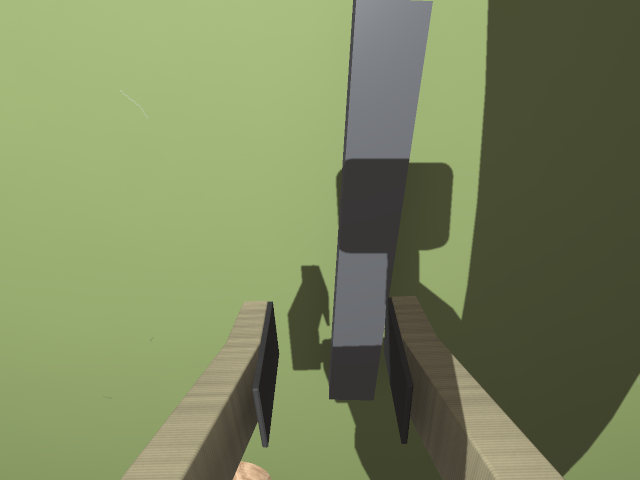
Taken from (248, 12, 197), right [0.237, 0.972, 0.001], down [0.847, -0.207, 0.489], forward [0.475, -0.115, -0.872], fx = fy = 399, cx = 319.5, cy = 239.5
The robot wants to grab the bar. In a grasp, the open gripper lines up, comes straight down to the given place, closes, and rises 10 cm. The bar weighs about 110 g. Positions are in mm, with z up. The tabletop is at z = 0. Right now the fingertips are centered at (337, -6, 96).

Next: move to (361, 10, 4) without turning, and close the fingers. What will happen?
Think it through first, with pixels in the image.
Open fingertips: (331, 243) and (396, 241)
Their height above the table: 4 mm
Way in: clear.
The fingers overlap it by 13 mm from their tips.
Width at the pads: 30 mm
Once gripped, the pads press on it head-on.
Weight: about 110 g
Center of mass: (365, 244), 1 mm horizontally from the middle of where it's gripped
The pads can hold that.
Answer: It's held firmly, and lifts cleanly.
